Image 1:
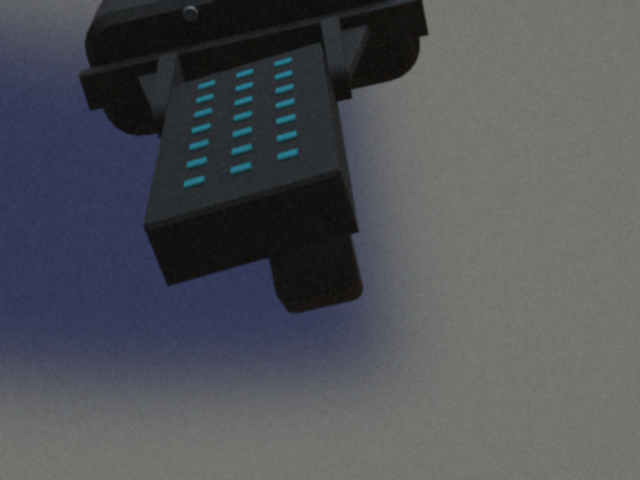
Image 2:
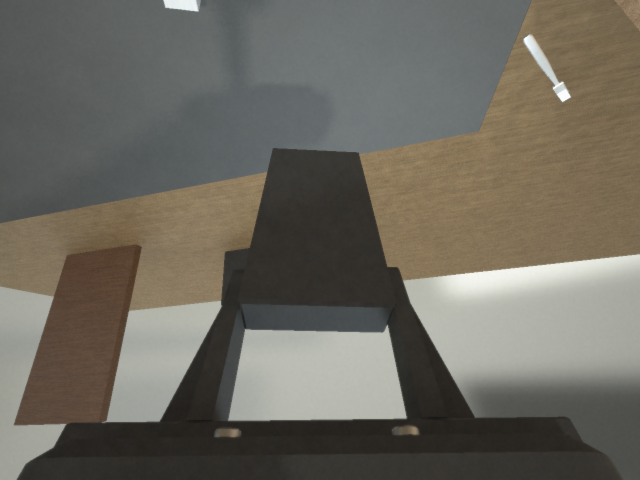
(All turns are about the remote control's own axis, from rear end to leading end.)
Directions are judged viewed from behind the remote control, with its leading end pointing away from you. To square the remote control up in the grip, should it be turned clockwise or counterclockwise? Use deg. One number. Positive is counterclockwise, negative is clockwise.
4

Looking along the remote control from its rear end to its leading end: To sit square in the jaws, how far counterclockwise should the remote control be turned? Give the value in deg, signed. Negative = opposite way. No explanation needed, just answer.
4

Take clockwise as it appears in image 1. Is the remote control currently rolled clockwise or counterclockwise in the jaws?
counterclockwise

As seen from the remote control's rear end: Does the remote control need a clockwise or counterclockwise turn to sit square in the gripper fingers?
counterclockwise
